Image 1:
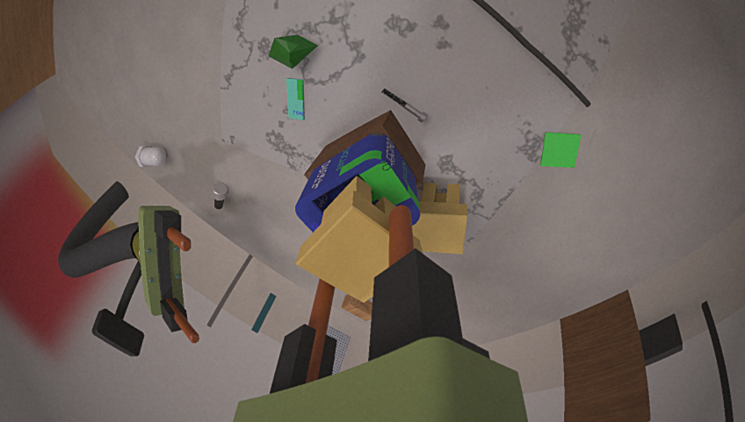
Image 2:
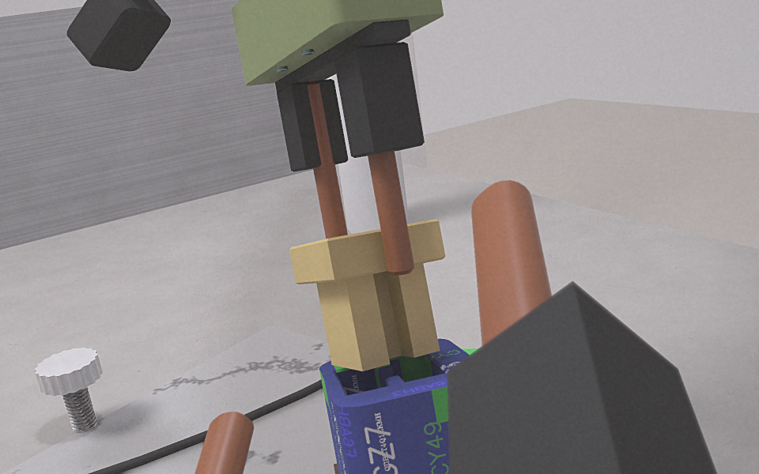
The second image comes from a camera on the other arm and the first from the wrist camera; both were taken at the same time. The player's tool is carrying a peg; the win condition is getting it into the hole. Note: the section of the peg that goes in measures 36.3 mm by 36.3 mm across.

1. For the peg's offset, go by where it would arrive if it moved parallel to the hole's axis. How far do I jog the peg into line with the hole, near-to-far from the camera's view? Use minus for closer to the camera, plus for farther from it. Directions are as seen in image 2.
-7.7 mm
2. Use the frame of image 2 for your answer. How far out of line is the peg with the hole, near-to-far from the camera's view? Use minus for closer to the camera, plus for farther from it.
+7.7 mm
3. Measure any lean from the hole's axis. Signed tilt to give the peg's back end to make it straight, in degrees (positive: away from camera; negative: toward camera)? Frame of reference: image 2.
-5°
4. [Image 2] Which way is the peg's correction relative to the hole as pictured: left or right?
Right
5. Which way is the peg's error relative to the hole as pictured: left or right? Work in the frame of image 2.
Left
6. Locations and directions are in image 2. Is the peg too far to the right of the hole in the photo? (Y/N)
N
